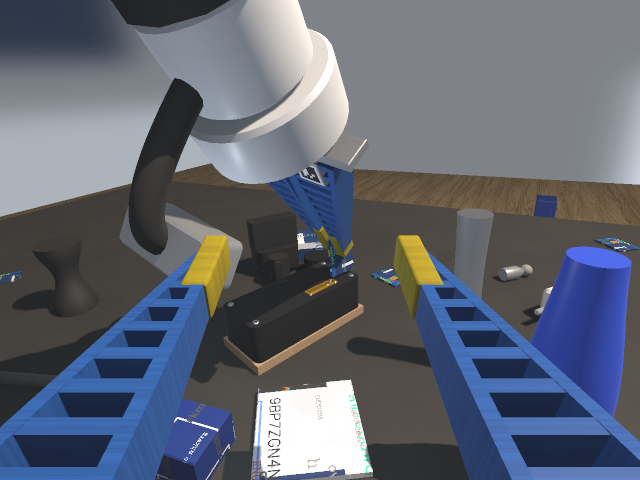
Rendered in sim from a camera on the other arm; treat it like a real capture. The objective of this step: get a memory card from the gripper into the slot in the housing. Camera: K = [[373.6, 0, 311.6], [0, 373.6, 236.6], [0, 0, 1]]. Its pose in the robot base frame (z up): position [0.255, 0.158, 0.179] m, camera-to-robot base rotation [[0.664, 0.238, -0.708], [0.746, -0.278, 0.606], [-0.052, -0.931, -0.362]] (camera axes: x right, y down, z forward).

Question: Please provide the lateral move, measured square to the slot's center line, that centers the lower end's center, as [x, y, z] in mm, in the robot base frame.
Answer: [1.7, -25.2, 0.0]
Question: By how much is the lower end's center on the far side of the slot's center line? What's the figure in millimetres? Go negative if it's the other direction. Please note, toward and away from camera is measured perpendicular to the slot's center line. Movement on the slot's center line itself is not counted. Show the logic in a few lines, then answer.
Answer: Lower end at (342, 272), slot at (321, 285)
Gap along the axis ≈ 1.4 mm
Pushed straight in, it lands at (342, 274)
Its miss has a component of 11.1 px away from the camera
Scale that way ≈ 0.6 px/mm
Offset = 11.1 / 0.6 = 18.5 mm
=> 18.5
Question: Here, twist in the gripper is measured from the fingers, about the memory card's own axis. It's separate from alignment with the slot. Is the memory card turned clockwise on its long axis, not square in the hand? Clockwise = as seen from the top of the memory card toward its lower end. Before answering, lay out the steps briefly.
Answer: Across its lower end, its midline runs from (331, 277) to (352, 267)
Square in the fingers, that would run from (333, 278) to (350, 267)
So it's rolled about 11° clockwise
=> Yes
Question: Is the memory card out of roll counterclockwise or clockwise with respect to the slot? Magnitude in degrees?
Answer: 1 degree clockwise
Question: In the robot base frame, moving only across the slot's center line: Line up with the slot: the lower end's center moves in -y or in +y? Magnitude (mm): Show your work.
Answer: Move right ≈ -17.1 mm, along [0.69, 0.72, 0.00]
Move away from the camera ≈ -18.6 mm, along [-0.72, 0.69, 0.00]
y: -17.1 × 0.72 + -18.6 × 0.69 = -25.1 mm
=> 25.1 mm -y
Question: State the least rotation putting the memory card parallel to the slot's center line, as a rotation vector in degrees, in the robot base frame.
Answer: [0, 6, 0]
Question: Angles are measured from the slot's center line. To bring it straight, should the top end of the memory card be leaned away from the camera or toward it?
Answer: Lean it 4 degrees toward the camera.
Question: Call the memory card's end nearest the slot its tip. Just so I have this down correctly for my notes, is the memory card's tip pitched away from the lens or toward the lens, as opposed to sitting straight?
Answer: Toward
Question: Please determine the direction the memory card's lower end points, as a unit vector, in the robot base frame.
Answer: [0.10, 0.00, -1.00]
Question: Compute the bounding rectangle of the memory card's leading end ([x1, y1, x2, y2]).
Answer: [330, 267, 353, 277]
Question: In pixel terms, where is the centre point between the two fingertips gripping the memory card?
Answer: (338, 245)
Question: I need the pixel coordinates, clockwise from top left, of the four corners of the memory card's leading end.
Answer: (330, 277), (352, 267), (353, 268), (332, 277)
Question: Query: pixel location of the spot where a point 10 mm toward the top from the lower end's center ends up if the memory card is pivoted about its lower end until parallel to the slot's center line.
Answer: (342, 261)
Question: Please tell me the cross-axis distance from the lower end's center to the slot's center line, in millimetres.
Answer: 25.3
